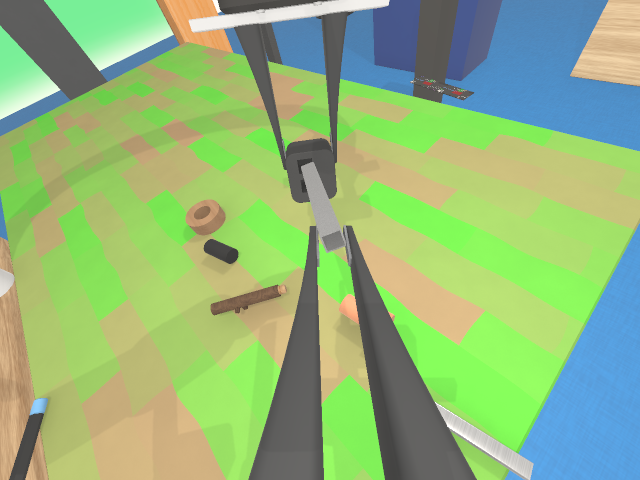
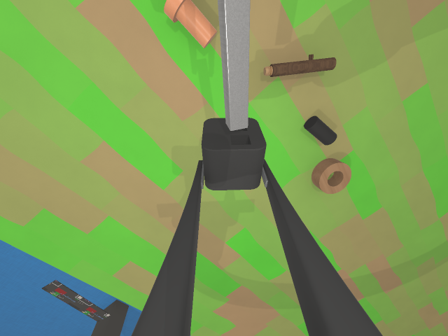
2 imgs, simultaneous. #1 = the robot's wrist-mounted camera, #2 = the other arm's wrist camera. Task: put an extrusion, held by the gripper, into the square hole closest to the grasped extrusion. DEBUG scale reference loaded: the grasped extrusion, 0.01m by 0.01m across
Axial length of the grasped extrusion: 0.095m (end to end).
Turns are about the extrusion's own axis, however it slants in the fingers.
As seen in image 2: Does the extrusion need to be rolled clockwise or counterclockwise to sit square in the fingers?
Clockwise
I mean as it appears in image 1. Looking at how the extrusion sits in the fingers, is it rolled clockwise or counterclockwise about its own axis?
Counterclockwise
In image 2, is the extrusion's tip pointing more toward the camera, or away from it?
Away
